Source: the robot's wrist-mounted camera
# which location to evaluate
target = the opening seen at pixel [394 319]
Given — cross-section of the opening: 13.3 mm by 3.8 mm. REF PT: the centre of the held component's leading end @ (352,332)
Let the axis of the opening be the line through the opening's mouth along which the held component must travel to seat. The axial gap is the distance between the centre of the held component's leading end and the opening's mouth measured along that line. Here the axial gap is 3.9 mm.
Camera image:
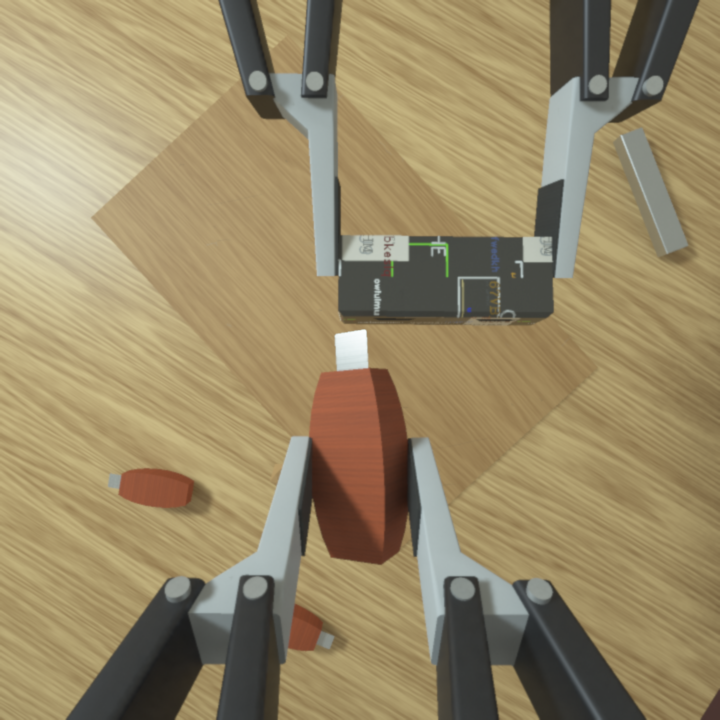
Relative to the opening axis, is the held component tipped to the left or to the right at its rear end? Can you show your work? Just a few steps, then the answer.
Tip at (352,332)
50 mm back along its center line: (362,500)
If it were straight, that would be at (350,500)
The difference has a component of 11.5 px to the right
At about 3.39 px/mm, that's 11.5 / 3.39 = 3.4 mm
Its rear end leans asin(3.4 / 50) = 4° that way, so its tip points to the left
Final answer: right
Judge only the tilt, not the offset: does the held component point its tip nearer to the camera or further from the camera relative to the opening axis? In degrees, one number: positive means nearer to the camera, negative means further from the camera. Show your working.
If it were straight, the held component would be seen about 81° from end-on
It's seen about 81° from end-on
Its rear end leans 81 - 81 = 0°
Final answer: 0
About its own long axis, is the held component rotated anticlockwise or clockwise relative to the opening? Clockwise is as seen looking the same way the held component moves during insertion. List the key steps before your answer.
Across its tip, its midline runs from (338,334) to (366,330)
Matched to the opening, that would run from (335,333) to (368,331)
So it's rolled about 31° anticlockwise
Final answer: anticlockwise
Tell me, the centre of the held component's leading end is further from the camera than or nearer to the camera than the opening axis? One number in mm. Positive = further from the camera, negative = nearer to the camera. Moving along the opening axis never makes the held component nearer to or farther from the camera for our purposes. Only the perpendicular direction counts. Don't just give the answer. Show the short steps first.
Tip at (352,332), opening at (394,319)
Gap along the axis ≈ 3.9 mm
Pushed straight in, it lands at (352,320)
Its miss has a component of 0.9 px further from the camera
Scale that way ≈ 0.61 px/mm
Offset = 0.9 / 0.61 = 1.5 mm
Final answer: 1.5
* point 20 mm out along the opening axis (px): (394,385)
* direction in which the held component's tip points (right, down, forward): [-0.06, -0.99, 0.10]
